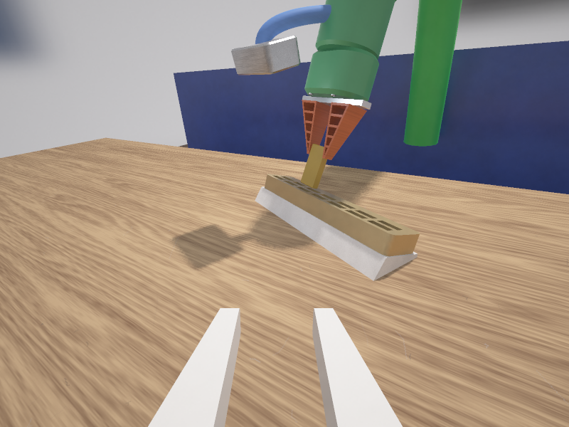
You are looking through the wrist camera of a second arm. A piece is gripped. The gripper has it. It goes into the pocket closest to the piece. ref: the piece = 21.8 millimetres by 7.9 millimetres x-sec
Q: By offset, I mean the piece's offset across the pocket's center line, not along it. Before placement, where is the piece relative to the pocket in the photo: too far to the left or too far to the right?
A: It's too far to the right.
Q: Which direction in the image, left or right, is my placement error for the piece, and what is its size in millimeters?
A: Right, 4.4 mm
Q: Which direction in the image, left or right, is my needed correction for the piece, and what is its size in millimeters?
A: Left, 4.4 mm
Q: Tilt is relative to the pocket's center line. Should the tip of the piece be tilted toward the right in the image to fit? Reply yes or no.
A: yes
